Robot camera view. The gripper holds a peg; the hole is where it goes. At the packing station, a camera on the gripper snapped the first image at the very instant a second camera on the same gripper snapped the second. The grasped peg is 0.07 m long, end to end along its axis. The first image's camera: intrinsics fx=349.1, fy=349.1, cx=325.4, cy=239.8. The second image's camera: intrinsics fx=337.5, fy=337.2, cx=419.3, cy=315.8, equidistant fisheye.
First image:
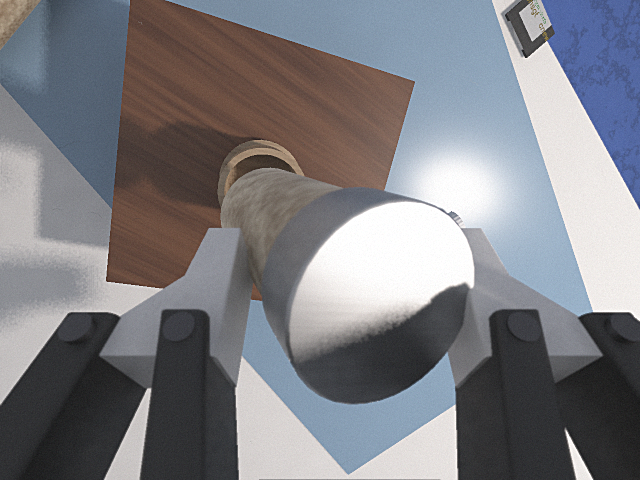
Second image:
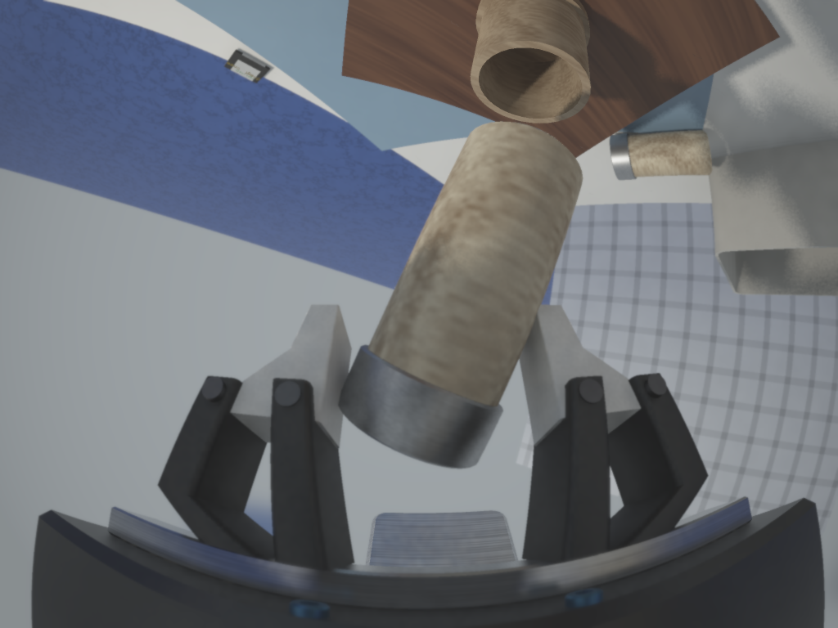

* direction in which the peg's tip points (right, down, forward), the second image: [0.41, -0.91, 0.06]

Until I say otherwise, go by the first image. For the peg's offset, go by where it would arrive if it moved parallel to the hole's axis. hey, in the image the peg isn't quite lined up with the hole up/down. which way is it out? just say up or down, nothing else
down

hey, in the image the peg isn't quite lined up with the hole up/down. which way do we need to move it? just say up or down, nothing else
up

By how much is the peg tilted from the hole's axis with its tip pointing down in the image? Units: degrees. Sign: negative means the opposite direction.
1
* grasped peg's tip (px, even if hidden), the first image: [267, 214]
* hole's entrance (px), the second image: [530, 86]
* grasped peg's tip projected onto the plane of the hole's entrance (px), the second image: [531, 82]
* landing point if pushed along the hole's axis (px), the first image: [264, 198]
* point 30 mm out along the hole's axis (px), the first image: [267, 209]
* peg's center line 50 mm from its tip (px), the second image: [446, 346]
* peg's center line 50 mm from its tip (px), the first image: [334, 265]
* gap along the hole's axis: 29 mm
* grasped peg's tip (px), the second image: [525, 158]
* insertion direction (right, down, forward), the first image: [-0.20, -0.30, 0.93]

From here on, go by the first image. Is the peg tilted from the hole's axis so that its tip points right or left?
left

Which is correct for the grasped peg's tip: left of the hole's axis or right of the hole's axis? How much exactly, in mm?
0 mm
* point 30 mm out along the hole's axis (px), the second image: [523, 167]
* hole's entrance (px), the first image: [263, 193]

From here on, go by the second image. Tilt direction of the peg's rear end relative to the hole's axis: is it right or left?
left
